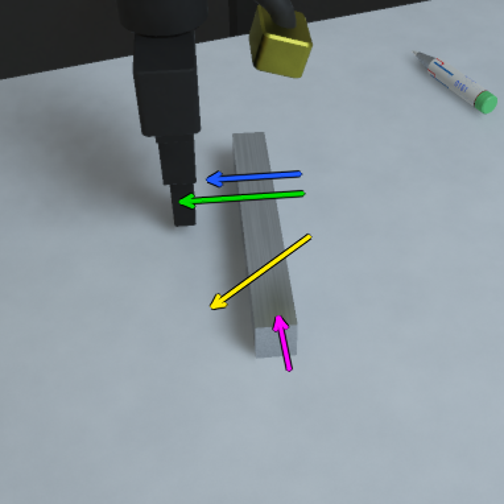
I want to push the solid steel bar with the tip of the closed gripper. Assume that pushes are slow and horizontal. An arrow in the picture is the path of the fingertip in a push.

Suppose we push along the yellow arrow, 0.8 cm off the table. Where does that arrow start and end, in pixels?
From (308, 236) to (213, 306)

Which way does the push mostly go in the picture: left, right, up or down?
left

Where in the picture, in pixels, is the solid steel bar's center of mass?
(260, 231)

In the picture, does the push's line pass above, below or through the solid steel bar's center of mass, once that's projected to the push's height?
Below it

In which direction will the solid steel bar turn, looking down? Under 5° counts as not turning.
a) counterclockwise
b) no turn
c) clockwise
c
